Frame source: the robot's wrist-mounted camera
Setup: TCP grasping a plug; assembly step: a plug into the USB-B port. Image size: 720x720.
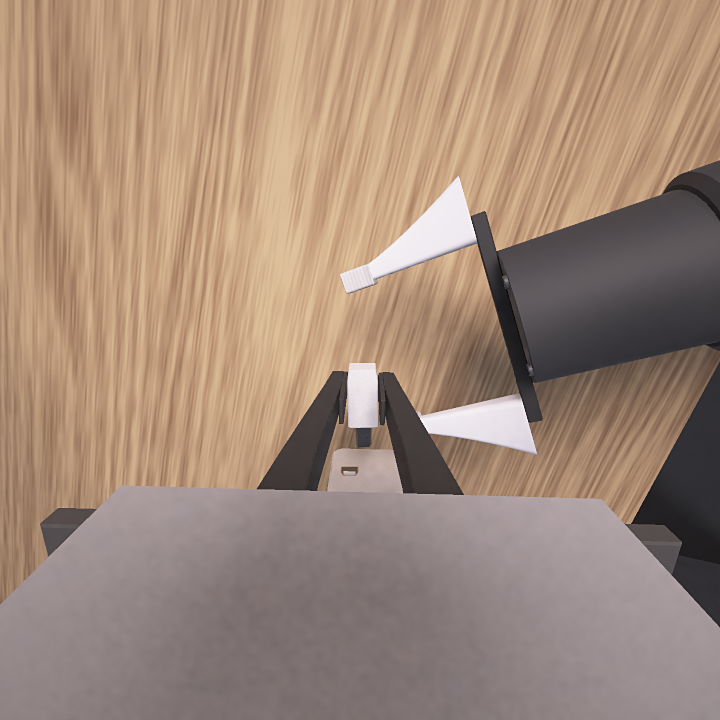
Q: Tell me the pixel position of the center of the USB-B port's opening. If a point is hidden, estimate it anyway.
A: [349, 471]
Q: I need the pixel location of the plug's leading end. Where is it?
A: [363, 444]
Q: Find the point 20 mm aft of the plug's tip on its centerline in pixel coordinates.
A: [363, 408]
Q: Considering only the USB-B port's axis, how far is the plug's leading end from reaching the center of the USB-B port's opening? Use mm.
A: 16.4 mm
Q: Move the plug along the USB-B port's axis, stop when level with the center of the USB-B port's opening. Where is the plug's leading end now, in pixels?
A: [362, 471]
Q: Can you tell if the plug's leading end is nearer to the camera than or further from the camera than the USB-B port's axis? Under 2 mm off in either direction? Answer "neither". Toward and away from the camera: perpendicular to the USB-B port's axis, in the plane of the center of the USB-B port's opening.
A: neither
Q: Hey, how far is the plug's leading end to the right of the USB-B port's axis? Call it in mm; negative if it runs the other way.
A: 7.1
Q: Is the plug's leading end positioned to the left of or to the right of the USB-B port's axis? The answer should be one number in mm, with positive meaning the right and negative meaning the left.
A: 7.1
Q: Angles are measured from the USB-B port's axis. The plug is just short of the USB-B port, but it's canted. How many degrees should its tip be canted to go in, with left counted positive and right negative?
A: +2°
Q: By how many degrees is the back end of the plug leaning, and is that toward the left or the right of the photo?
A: 2°, toward the left.
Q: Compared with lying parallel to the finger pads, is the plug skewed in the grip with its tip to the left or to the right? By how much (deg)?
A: 2 degrees right
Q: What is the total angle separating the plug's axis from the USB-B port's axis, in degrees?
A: 2
